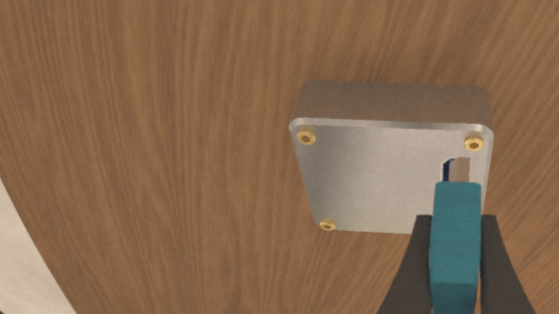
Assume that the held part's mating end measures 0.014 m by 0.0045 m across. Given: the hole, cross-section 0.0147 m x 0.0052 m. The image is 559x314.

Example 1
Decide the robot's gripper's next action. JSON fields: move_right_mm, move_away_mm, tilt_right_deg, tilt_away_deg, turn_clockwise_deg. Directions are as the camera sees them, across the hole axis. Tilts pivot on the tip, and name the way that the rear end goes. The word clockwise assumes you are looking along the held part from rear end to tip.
{"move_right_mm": -2.2, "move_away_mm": 23.9, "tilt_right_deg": 3, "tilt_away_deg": 0, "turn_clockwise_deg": 3}
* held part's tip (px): x=460, y=175
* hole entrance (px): x=451, y=174
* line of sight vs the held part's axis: 52 degrees

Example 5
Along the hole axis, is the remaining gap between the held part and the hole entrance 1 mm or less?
no
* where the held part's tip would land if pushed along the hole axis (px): x=459, y=117
